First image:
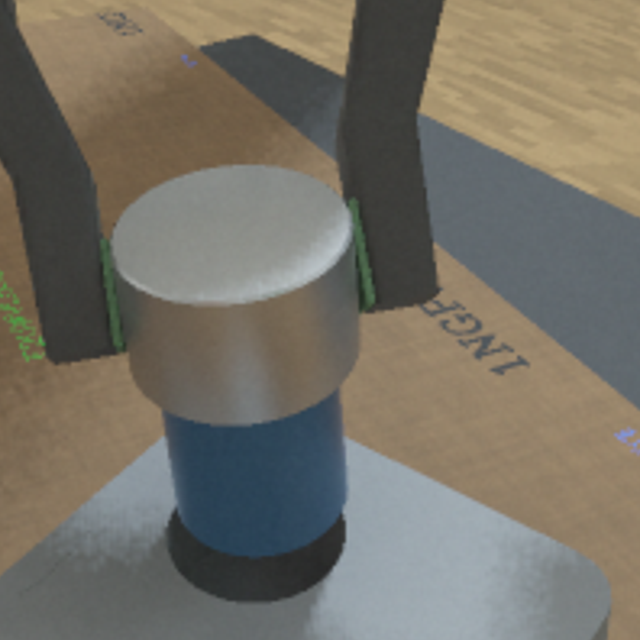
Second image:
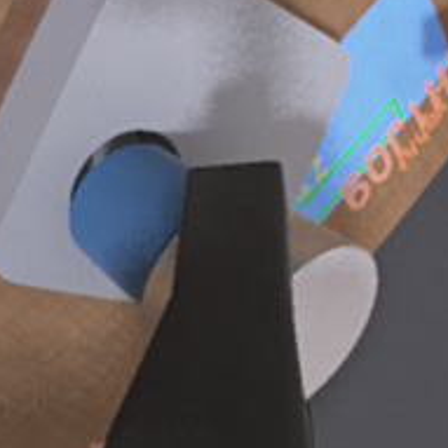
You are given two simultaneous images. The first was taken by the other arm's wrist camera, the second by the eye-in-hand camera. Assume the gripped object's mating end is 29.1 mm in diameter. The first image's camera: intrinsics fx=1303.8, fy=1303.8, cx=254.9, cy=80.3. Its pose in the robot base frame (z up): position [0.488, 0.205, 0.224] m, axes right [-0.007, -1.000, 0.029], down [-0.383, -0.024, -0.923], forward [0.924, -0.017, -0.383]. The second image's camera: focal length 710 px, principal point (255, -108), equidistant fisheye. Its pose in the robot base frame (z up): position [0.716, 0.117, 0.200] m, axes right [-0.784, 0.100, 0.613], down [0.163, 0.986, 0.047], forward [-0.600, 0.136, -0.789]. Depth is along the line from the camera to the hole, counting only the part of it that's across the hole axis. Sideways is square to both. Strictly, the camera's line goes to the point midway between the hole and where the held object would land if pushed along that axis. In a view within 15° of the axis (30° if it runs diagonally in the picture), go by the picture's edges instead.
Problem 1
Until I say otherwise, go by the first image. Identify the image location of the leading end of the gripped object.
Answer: (261, 488)
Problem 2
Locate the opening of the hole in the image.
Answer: (256, 530)
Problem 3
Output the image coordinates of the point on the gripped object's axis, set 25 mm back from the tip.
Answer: (247, 372)
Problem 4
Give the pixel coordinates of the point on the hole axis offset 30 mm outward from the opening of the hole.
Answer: (249, 390)
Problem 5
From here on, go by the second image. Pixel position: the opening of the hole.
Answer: (128, 191)
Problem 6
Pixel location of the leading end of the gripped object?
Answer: (127, 204)
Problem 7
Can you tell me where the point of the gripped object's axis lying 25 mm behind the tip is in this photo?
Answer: (202, 262)
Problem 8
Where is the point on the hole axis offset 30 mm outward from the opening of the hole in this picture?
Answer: (215, 252)
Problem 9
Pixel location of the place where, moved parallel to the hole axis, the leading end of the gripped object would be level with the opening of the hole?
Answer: (113, 193)
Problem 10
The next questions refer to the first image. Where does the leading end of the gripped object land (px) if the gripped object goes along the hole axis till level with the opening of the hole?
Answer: (262, 512)
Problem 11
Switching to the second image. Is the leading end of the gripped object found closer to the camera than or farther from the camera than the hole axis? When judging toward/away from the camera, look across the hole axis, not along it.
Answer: Closer
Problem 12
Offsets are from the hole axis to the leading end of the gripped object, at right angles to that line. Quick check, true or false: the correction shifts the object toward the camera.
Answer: False
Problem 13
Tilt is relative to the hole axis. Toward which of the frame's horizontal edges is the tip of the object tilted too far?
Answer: Toward the top edge
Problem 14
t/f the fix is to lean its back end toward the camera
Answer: true
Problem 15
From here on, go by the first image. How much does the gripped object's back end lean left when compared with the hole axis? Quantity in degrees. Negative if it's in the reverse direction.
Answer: 3.3
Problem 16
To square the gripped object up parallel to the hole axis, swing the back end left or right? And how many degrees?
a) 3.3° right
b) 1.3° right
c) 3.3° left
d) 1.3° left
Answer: a
